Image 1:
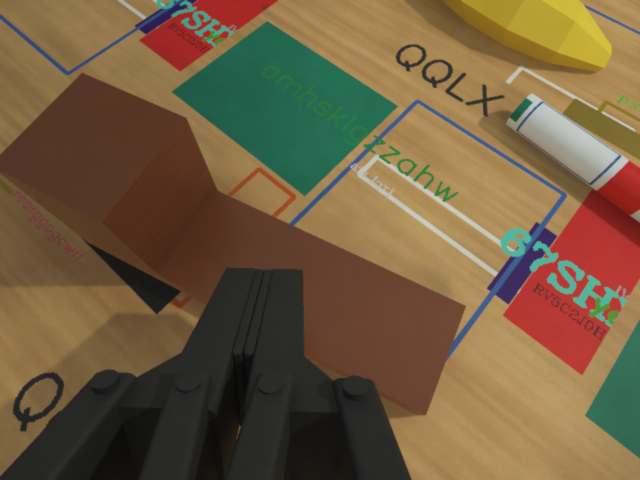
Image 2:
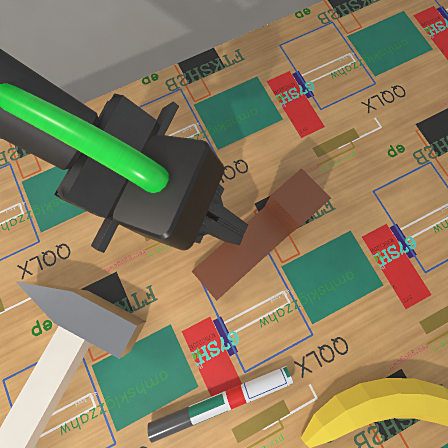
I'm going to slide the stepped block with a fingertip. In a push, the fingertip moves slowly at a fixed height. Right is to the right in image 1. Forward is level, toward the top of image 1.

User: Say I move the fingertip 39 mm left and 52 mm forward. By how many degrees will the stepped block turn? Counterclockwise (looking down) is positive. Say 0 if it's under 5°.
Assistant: 0
